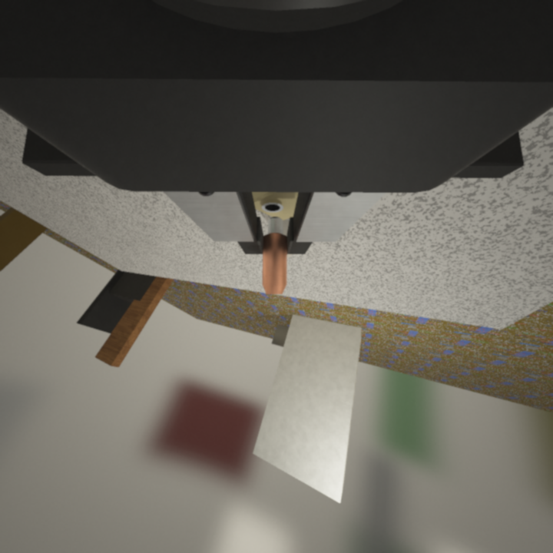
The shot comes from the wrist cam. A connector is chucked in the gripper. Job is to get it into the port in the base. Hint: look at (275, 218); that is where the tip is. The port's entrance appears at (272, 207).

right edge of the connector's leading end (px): (280, 218)
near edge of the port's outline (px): (272, 204)
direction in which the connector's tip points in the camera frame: [0.02, -1.00, 0.09]
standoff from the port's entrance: 8.4 mm
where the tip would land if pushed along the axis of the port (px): (275, 207)
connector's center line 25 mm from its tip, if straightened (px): (275, 251)
